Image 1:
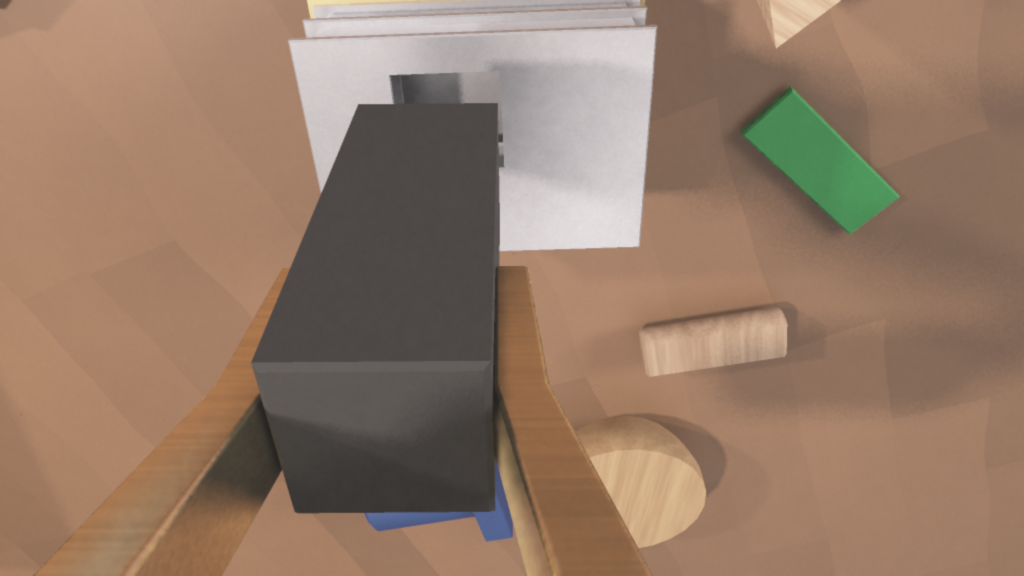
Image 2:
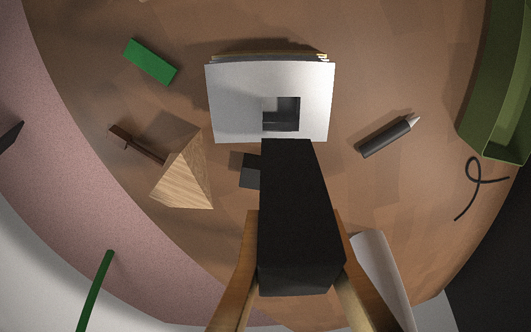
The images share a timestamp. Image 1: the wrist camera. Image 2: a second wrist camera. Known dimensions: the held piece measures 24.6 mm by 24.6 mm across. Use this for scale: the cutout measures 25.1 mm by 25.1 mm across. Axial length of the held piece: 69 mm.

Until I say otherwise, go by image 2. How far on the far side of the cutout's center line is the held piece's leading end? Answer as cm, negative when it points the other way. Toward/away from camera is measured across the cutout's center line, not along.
0.88
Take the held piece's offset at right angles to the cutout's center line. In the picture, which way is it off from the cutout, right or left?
left
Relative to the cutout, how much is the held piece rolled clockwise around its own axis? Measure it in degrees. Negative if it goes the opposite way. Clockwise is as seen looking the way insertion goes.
2
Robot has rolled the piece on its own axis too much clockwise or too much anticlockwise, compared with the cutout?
clockwise
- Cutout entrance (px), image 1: [449, 125]
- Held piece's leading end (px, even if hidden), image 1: [433, 164]
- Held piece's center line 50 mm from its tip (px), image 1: [402, 338]
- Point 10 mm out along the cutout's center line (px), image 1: [446, 143]
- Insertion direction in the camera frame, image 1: [0.00, -0.59, 0.80]
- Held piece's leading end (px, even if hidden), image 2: [284, 157]
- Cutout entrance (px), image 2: [281, 114]
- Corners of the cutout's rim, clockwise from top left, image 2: [261, 97], [300, 96], [298, 131], [262, 131]
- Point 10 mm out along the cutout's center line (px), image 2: [282, 121]
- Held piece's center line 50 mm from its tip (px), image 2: [293, 236]
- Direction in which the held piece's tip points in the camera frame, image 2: [0.00, -0.59, 0.81]
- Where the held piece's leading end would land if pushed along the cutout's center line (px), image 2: [280, 126]
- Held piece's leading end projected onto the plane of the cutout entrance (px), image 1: [446, 88]
